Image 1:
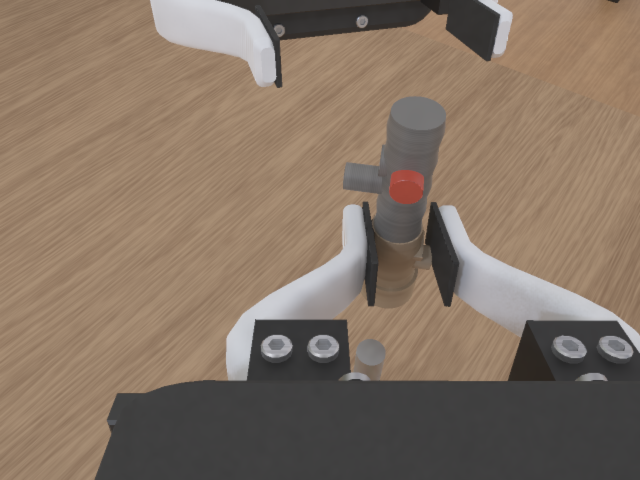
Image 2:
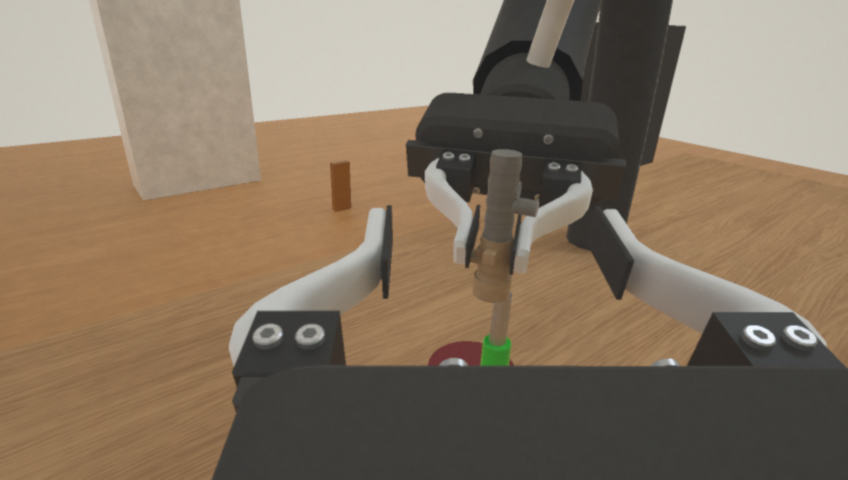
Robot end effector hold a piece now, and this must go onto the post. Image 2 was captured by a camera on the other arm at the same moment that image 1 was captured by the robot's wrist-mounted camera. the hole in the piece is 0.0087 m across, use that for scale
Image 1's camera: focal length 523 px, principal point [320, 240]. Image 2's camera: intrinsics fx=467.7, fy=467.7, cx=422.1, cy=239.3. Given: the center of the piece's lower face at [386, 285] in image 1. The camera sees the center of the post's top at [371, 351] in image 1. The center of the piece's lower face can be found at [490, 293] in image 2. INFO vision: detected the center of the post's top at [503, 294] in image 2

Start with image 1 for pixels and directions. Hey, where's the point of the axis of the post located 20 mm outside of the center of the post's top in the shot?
[377, 315]
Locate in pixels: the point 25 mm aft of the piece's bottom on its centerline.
[396, 230]
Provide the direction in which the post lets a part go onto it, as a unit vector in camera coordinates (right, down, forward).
[-0.01, 0.64, 0.77]
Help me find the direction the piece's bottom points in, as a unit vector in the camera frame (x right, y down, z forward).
[-0.01, 0.64, 0.77]
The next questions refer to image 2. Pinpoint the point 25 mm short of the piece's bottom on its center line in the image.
[496, 241]
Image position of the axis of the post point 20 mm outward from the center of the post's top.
[507, 256]
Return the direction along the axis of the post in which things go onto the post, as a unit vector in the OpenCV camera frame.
[-0.03, 0.90, 0.42]
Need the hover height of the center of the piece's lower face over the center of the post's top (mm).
9.4
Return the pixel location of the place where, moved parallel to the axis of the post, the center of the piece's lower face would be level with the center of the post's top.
[488, 311]
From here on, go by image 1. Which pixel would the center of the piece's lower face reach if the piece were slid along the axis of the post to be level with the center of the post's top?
[382, 303]
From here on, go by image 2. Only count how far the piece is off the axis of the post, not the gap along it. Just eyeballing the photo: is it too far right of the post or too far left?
It's too far left.
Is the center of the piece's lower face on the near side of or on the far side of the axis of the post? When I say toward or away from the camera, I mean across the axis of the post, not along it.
Near side
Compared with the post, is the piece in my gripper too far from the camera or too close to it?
It's too close to the camera.
